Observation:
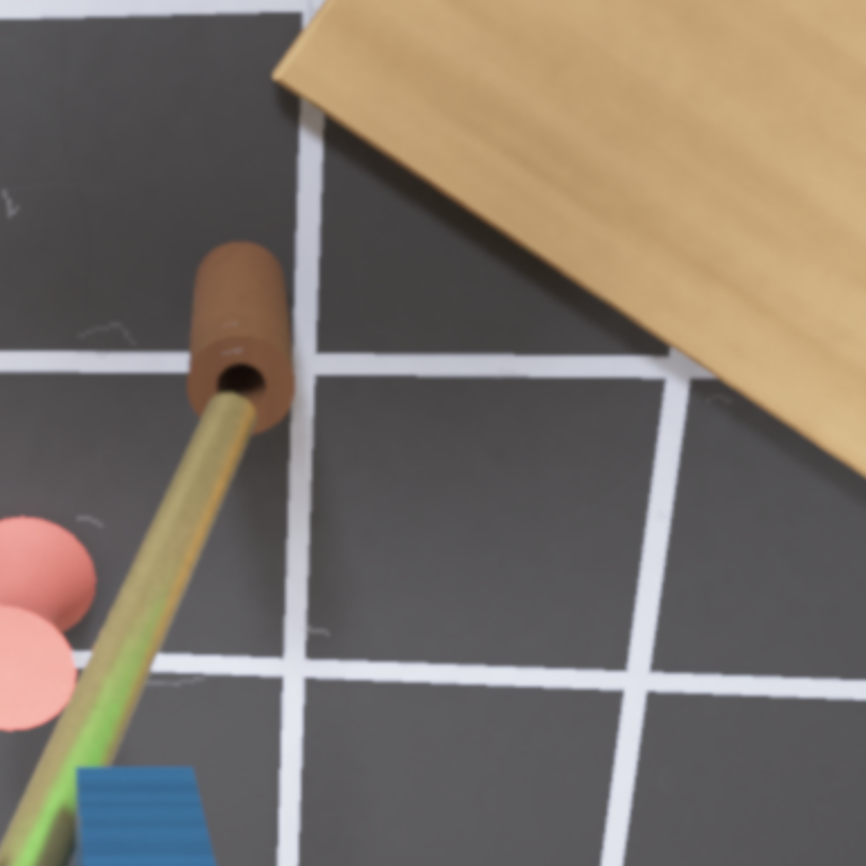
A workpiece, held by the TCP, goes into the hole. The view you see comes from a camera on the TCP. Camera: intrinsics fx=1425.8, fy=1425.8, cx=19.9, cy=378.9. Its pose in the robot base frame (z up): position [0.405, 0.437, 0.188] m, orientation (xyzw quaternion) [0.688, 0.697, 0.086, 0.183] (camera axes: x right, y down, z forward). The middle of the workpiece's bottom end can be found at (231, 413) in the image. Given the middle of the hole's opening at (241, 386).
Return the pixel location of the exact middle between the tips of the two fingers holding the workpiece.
(20, 844)

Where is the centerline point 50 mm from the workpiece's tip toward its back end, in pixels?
(59, 799)

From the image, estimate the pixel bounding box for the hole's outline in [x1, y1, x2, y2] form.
[216, 363, 265, 408]

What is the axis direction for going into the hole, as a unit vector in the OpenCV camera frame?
[0.14, -0.37, 0.92]

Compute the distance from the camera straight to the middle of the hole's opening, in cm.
16.3 cm

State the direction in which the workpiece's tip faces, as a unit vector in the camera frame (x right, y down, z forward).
[0.38, -0.58, 0.72]

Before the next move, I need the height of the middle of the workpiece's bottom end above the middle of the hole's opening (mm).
15 mm

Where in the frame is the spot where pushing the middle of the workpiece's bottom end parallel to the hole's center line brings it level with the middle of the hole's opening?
(232, 362)

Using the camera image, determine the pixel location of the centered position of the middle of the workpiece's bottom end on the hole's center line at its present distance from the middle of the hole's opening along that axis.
(241, 439)

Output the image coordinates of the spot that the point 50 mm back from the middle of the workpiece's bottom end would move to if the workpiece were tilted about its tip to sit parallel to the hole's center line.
(231, 691)

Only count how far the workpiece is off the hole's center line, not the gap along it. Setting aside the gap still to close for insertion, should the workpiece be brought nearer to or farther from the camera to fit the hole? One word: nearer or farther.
farther

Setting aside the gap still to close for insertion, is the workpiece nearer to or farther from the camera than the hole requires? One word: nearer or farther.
nearer

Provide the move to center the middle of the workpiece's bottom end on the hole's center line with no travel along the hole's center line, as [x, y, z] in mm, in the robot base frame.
[2.8, 1.1, 0.0]

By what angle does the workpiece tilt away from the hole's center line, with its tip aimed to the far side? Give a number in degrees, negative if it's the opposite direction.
-15

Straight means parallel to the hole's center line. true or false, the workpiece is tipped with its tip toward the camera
true

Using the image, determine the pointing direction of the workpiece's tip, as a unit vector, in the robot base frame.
[-0.27, 0.25, -0.93]

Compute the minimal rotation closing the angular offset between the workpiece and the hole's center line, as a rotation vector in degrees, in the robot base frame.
[-15, -16, 0]

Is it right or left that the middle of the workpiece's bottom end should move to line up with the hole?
Right

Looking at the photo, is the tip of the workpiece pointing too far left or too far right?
It's pointing too far right.
